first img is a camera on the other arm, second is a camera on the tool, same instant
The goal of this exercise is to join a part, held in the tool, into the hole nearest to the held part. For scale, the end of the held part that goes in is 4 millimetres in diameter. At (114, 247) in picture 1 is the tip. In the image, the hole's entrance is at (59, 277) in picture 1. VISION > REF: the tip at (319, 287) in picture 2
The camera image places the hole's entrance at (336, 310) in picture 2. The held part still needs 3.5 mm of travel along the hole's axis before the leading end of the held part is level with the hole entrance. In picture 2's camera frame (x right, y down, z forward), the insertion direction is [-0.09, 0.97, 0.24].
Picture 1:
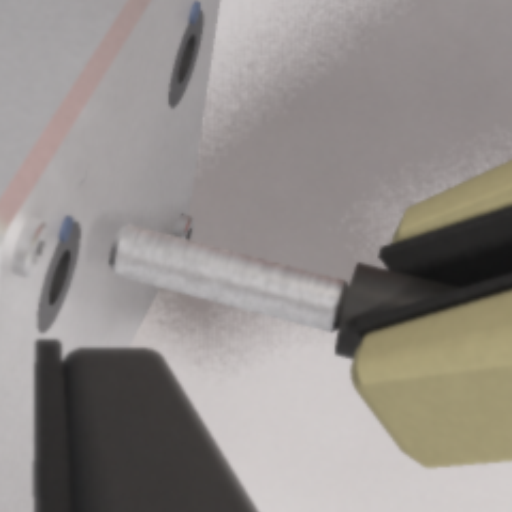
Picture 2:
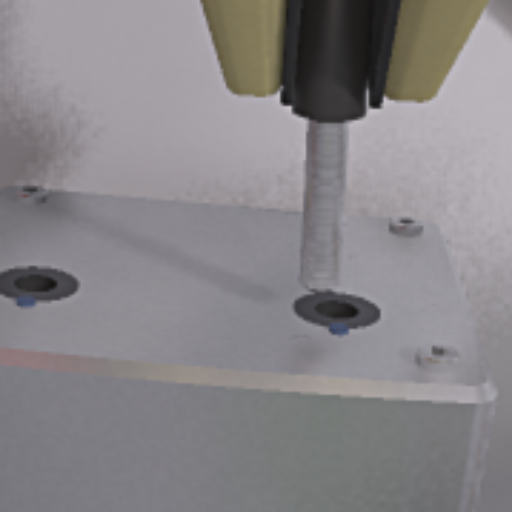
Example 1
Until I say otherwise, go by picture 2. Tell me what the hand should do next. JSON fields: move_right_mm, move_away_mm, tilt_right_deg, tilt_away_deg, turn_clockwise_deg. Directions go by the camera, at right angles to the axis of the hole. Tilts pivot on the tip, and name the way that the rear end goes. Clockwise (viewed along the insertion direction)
{"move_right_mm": 2.0, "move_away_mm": 2.8, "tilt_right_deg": 2, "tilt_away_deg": 2, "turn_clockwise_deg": 0}
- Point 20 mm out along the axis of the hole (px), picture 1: (310, 357)
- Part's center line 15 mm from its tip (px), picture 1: (307, 298)
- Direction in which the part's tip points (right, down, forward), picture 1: [-0.94, -0.24, 0.24]
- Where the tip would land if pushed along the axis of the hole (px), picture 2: (316, 319)
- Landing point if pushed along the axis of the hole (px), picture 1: (71, 234)

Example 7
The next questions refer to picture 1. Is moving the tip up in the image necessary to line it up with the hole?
No

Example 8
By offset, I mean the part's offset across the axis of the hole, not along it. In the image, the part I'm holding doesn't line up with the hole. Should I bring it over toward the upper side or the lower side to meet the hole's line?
lower
